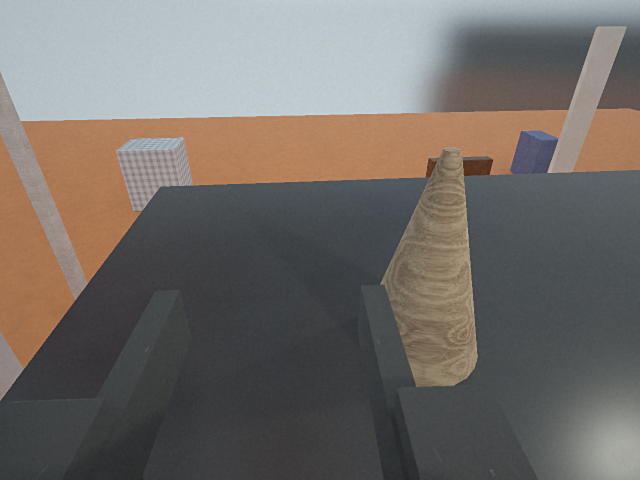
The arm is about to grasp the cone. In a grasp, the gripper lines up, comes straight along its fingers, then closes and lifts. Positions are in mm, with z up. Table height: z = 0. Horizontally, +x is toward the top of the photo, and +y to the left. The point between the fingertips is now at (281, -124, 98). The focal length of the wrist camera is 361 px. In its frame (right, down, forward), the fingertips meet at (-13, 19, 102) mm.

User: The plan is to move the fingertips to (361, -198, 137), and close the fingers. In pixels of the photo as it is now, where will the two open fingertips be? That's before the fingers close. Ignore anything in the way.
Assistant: (409, 106) and (523, 105)

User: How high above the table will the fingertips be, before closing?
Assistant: 137 mm

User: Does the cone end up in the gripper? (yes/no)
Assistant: no

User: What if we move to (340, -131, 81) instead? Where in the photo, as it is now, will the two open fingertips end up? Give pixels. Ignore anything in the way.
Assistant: (252, 248) and (359, 246)

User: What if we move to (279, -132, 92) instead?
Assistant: (217, 329) and (386, 324)

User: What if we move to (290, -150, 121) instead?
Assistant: (277, 222) and (454, 219)

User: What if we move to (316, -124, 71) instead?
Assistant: (227, 302) and (347, 299)

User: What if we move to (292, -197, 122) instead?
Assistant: (452, 216) and (624, 212)

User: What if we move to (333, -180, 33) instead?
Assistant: (359, 337) and (454, 334)

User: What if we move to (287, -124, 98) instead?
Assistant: (194, 295) and (356, 291)

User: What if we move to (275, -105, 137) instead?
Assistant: (54, 186) and (283, 182)
